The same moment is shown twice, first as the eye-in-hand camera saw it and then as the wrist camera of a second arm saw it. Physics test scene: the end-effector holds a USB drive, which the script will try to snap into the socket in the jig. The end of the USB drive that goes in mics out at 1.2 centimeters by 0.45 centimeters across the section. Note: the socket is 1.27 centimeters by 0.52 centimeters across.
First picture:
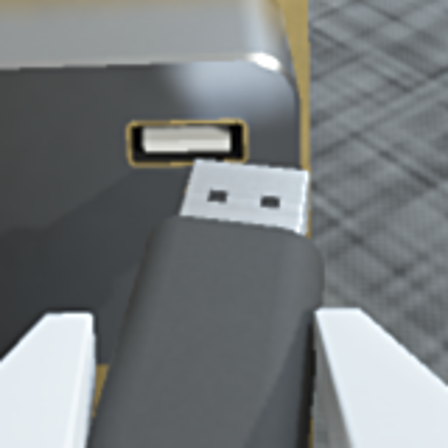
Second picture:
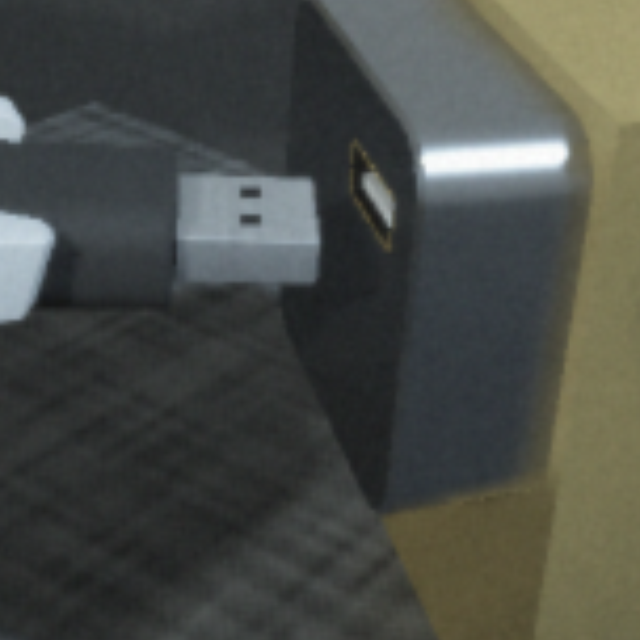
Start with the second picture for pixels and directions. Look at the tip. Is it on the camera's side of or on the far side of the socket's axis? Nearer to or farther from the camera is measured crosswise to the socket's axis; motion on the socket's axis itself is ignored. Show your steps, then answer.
The second picture: tip at (314, 230), socket at (371, 194)
The first picture: tip at (251, 181), socket at (187, 143)
Let g be the gap along the axis, d the offset away from the second picture's camera, and s the offset downward in the second picture
s ≈ 2.9 mm
In the second picture it looks 5.3 mm out along the axis: 0.96 g + 0.29 d = 5.3
In the first picture it looks 6.6 mm across the axis (right is positive): -0.87 d + 0.5 s = 6.6
Solving: g = 7.3 mm, d = -5.9 mm
=> camera's side
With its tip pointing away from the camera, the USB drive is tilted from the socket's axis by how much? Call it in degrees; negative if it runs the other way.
-10
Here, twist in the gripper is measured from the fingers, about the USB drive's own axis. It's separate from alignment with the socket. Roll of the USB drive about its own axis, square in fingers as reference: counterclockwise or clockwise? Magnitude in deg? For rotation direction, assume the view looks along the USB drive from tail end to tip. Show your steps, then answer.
Across its tip, its midline runs from (312, 251) to (316, 208)
Square in the fingers, that would run from (312, 251) to (316, 208)
So it's rolled about 0°
=> 0°
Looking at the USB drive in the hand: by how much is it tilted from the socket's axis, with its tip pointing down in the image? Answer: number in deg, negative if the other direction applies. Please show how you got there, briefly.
Tip at (314, 230)
20 mm back along its center line: (76, 223)
If it were straight, that would be at (78, 250)
The difference has a component of 26.4 px up in the image
At about 11.74 px/mm, that's 26.4 / 11.74 = 2.2 mm
Its tail end leans asin(2.2 / 20) = 6° that way, so its tip points down in the image
=> 6
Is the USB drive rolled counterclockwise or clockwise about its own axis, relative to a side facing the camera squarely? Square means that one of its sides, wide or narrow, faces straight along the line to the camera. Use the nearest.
clockwise
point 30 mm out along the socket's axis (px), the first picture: (196, 357)
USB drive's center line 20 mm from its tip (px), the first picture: (223, 323)
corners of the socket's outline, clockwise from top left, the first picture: (129, 125), (243, 121), (244, 161), (131, 164)
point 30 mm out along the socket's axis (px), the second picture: (34, 219)
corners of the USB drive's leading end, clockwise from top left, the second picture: (312, 178), (320, 241), (316, 285), (308, 220)
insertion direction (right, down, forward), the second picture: [0.87, -0.06, 0.48]
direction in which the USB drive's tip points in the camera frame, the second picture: [0.95, 0.04, 0.32]
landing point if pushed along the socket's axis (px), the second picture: (392, 223)
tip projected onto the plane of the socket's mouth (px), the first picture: (246, 138)
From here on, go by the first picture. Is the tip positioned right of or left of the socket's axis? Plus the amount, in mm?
6.6 mm right
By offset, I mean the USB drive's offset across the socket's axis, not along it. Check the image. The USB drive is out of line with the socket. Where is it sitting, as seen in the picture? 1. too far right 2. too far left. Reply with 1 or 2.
1
